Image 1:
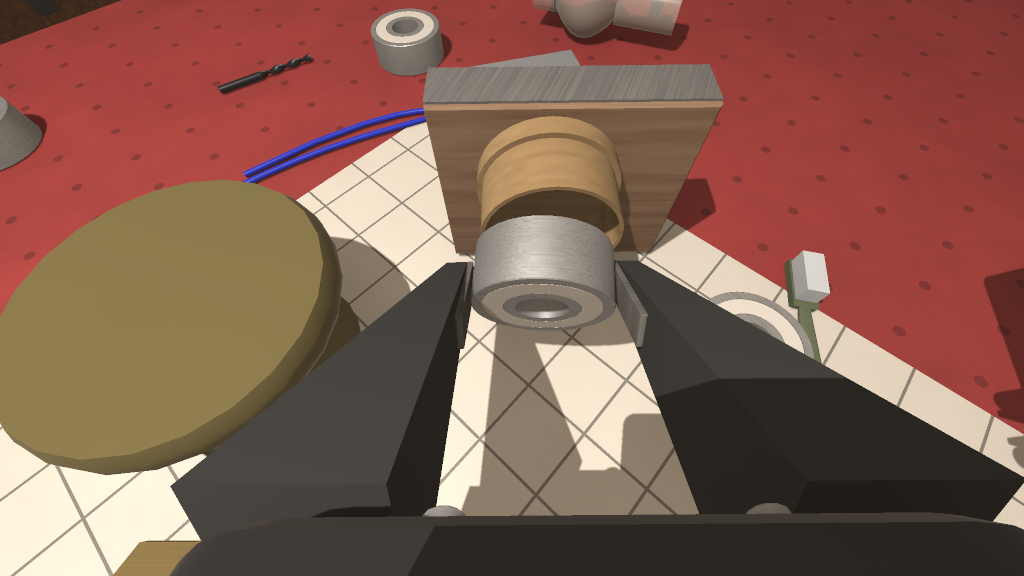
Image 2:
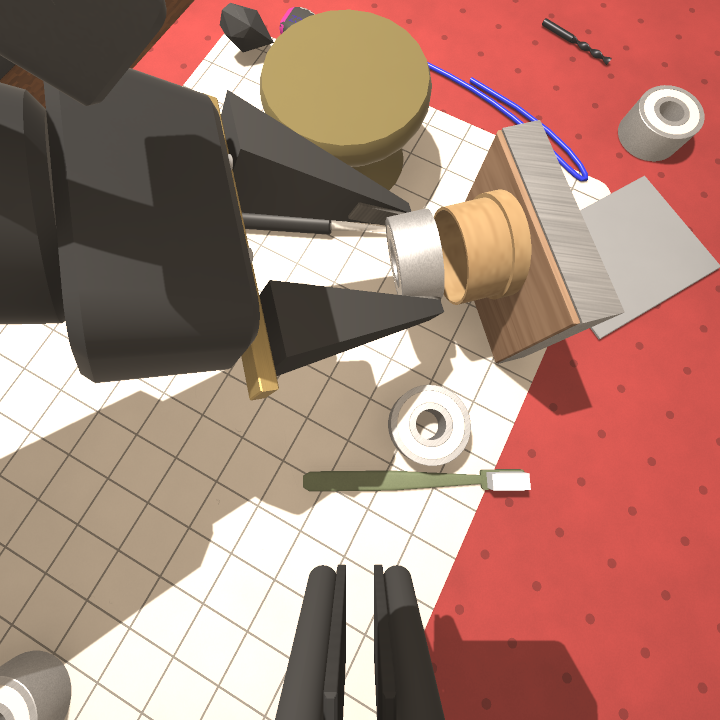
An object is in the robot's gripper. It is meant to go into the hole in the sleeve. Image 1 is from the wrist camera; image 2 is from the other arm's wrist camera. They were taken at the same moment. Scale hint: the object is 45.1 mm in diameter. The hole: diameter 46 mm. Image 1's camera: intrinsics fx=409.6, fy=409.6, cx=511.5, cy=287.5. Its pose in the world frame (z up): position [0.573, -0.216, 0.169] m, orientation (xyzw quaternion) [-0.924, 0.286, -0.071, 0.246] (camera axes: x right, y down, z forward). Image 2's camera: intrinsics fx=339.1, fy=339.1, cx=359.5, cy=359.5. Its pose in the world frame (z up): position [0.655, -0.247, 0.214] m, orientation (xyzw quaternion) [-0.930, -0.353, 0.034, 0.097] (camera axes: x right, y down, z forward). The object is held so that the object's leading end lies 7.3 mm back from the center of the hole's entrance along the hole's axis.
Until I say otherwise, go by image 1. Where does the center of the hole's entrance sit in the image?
(551, 236)
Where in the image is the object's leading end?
(543, 253)
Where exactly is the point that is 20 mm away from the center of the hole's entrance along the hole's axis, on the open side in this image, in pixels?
(554, 287)
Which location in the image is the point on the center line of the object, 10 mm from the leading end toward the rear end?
(542, 280)
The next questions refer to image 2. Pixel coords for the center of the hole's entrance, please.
(447, 258)
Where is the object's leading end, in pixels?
(432, 255)
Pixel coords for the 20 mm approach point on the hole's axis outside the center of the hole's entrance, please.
(410, 267)
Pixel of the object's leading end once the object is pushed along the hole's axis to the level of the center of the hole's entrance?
(446, 252)
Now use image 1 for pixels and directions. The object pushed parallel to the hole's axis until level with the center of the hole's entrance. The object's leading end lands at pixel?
(542, 235)
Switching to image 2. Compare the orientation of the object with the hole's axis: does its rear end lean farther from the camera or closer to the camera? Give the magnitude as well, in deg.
7° farther
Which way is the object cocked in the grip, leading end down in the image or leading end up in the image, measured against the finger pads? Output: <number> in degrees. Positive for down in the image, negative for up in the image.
4
